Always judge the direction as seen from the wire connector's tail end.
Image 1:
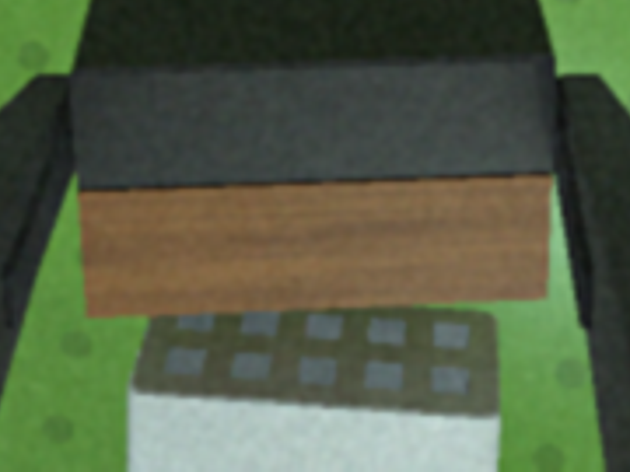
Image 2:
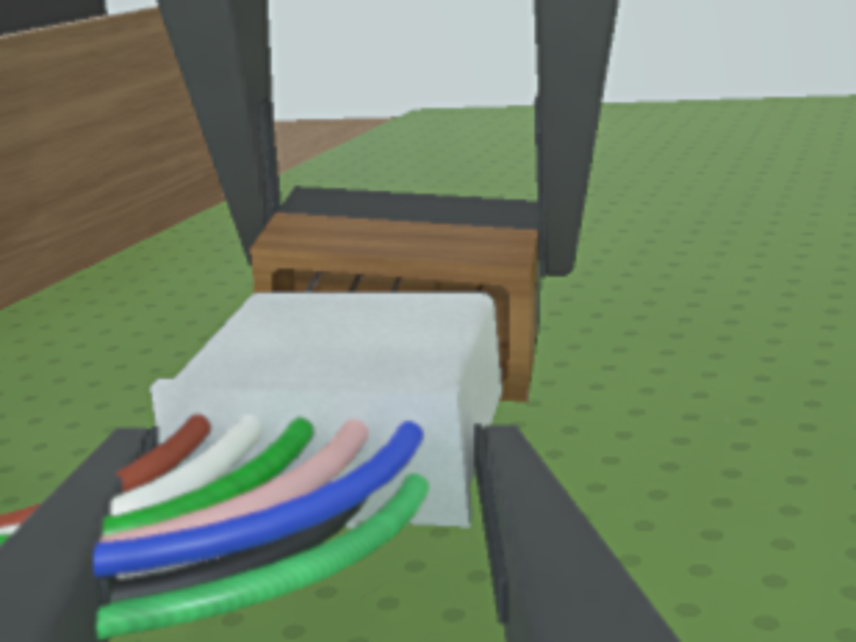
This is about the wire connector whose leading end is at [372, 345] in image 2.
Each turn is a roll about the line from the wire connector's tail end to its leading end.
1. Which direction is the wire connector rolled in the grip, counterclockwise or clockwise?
counterclockwise

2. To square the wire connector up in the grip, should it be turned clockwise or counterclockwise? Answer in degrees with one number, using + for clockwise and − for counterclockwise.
5
